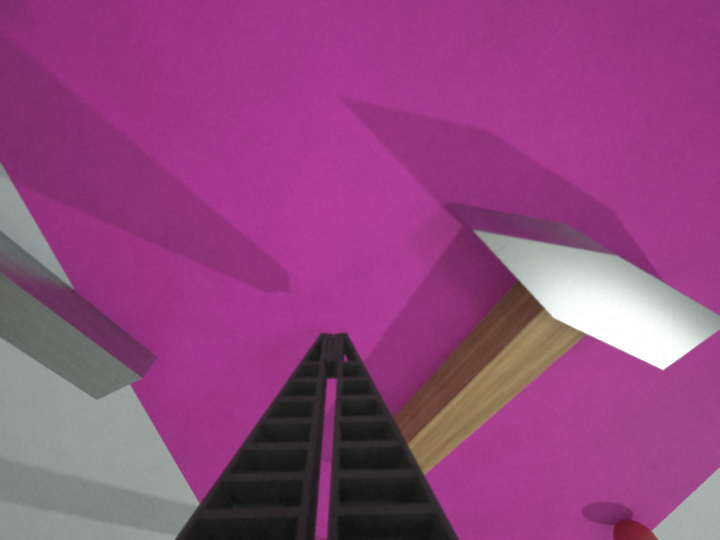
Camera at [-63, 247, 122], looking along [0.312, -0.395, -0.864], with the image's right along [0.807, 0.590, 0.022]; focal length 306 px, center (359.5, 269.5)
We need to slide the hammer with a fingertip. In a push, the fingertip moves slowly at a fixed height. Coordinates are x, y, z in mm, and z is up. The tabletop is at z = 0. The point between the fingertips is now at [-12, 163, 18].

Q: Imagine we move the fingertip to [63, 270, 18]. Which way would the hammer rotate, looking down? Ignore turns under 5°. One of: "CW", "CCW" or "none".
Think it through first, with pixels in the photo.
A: The push goes from [334, 342] to [646, 257].
In the photo, it goes mostly right.
The center of mass is at [572, 302]. Projected to the push's height, it's at [577, 306].
The push's line passes above the center of mass.
Pushing right, above the center of mass, turns it clockwise.
Answer: CW

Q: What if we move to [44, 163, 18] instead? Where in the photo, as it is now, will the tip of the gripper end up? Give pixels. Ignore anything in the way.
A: [426, 389]

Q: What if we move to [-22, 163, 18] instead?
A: [316, 333]

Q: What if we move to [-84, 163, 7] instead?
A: [190, 249]
